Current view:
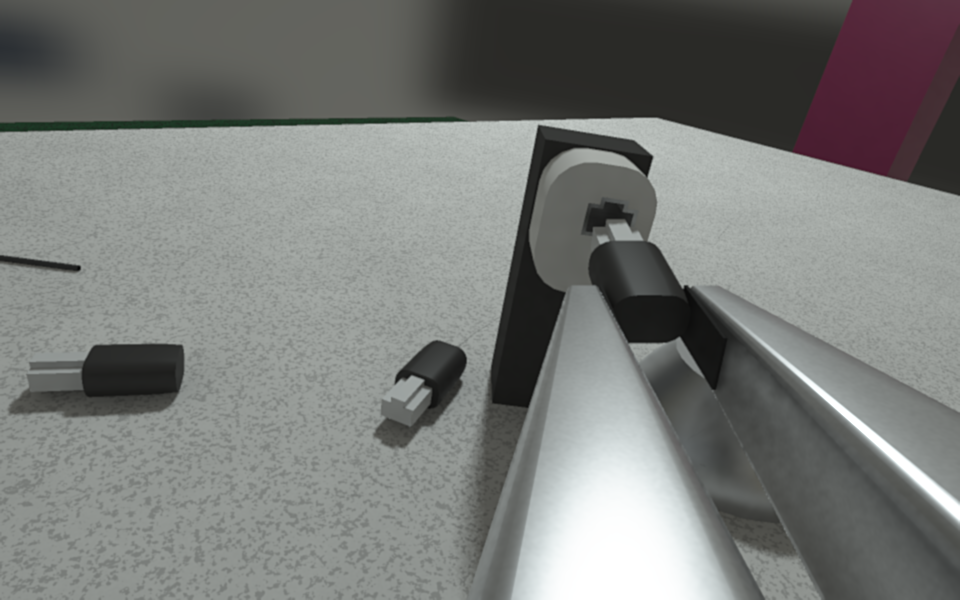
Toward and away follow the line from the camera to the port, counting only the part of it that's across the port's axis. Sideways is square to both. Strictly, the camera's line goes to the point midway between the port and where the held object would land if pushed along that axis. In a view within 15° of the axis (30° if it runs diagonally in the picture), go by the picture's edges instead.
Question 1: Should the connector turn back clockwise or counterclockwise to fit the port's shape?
clockwise
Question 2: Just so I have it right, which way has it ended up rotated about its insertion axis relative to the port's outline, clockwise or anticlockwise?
Anticlockwise
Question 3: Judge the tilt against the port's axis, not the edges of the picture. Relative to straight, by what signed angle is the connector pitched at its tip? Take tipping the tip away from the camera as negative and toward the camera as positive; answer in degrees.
+4°
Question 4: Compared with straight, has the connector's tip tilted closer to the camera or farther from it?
Closer to the camera.
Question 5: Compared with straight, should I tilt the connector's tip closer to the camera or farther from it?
Farther from the camera.
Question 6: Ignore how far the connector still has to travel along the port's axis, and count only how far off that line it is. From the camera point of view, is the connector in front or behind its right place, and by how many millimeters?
Behind, 1.6 mm
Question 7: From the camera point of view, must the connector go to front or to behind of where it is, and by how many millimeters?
To front, 1.6 mm
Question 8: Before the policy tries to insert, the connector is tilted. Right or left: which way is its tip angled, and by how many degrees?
Right, 3 degrees
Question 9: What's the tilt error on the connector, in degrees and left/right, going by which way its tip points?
3° right
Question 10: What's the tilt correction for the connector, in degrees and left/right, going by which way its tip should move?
3° left
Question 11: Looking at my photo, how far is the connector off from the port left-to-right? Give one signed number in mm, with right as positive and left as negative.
-1.3 mm
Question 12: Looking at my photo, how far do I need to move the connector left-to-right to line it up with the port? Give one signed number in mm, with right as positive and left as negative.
+1.3 mm
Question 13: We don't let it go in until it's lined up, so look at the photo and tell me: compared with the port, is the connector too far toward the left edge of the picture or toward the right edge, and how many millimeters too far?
Toward the left edge, 1.3 mm
